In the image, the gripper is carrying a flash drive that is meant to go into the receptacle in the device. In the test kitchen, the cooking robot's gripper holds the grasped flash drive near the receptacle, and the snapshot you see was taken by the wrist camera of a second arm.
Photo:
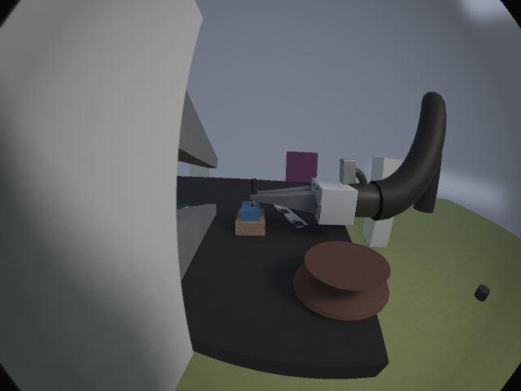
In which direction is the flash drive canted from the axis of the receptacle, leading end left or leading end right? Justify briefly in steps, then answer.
Leading end at (255, 204)
30 mm back along its center line: (254, 187)
If it were straight, that would be at (255, 187)
The difference has a component of 1.5 px left
At about 0.59 px/mm, that's 1.5 / 0.59 = 2.5 mm
Its top leans asin(2.5 / 30) = 5° that way, so its leading end points right
Answer: Right
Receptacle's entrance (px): (252, 205)
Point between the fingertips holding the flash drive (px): (251, 195)
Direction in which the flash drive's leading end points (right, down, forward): [0.07, 0.97, 0.24]
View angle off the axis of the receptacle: 73°
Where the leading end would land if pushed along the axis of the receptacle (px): (255, 205)
